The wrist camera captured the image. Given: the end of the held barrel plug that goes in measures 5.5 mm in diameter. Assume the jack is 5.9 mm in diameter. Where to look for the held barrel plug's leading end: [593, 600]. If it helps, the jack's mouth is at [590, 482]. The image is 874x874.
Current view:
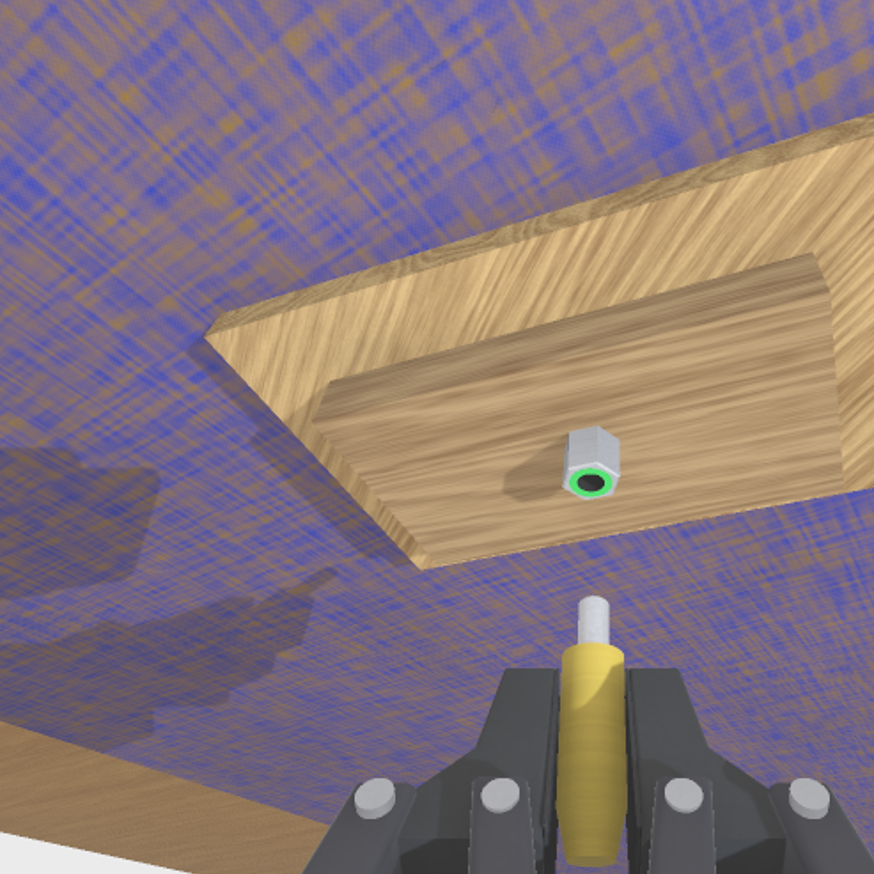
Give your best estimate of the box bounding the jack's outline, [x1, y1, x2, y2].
[576, 473, 604, 491]
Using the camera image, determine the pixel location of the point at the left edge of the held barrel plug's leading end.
[583, 600]
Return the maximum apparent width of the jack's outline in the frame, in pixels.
28
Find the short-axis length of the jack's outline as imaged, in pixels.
18
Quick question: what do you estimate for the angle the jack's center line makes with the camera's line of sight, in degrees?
50
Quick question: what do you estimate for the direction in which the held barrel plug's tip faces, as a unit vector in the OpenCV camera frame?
[0.01, -0.72, 0.70]
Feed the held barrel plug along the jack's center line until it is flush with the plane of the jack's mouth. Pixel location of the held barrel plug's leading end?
[595, 490]
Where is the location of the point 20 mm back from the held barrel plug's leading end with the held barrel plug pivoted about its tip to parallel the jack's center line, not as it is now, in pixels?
[592, 709]
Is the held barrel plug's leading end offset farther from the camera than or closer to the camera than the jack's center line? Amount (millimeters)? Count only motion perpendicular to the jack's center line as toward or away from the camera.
3 mm farther
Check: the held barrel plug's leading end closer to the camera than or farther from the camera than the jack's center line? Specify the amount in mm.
3 mm farther
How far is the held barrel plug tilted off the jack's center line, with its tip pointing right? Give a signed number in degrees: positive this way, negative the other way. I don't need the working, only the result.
0
